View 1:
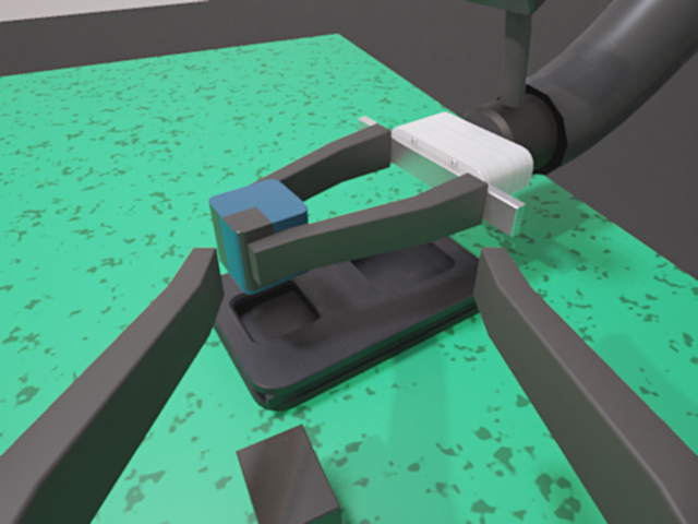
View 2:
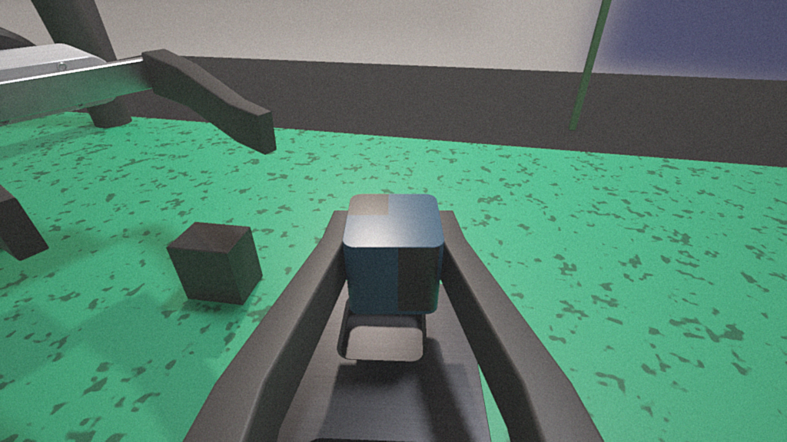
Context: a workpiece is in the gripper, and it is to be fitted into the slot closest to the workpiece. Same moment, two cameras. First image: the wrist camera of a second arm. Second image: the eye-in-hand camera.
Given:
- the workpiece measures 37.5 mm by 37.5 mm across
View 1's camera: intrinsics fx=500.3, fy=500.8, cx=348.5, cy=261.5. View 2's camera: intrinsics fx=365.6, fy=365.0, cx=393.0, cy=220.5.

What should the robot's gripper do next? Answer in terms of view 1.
Roll the workpiece 2° clockwise, as seen from its rear end. Move the workpiece 2.0 mm right and 4.4 mm closer to the camera. Then push it straight in.
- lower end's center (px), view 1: (264, 263)
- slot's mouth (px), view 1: (275, 307)
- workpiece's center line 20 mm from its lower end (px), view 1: (260, 231)
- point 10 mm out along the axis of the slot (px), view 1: (273, 293)
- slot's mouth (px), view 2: (383, 324)
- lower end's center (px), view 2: (393, 282)
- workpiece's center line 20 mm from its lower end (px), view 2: (393, 248)
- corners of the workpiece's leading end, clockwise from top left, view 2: (355, 255), (431, 255), (438, 314), (348, 314)
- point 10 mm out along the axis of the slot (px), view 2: (383, 310)
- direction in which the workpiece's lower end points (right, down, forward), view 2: [0.00, 0.82, 0.57]
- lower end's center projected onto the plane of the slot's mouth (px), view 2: (393, 323)
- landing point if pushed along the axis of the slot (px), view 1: (271, 302)
